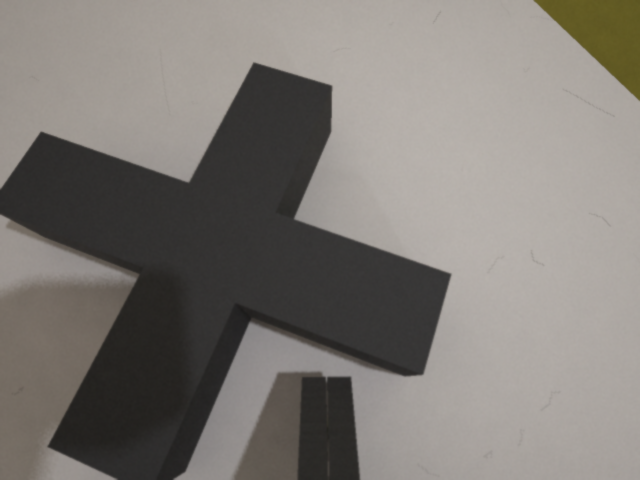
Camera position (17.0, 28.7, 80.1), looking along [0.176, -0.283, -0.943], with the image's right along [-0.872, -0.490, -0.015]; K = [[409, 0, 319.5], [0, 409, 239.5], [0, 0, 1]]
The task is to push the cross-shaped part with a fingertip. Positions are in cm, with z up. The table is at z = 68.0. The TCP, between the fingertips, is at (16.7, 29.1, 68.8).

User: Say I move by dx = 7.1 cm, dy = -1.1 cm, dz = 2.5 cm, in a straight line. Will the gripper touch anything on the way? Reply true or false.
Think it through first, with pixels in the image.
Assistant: Path of the gripper's tip: (327, 404) to (89, 207)
Height above the table: 0.8 cm to 3.3 cm
After 2.1 cm, a finger hits the cross-shaped part at (286, 321).
Answer: true

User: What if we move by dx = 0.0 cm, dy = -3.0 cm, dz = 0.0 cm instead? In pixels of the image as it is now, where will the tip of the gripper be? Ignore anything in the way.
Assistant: (380, 302)

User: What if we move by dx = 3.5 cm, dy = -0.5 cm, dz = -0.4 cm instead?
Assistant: (227, 323)

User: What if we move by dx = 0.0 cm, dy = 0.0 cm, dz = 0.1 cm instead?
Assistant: (327, 404)
